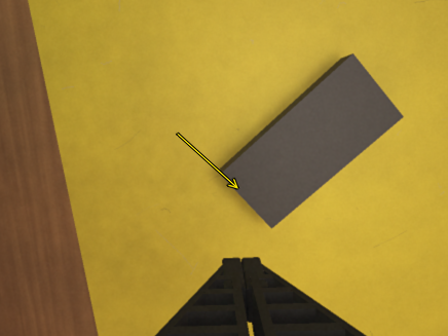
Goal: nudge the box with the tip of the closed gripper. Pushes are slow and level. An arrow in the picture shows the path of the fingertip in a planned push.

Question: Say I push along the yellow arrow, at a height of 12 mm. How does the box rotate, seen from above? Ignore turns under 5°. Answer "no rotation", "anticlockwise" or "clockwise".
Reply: anticlockwise
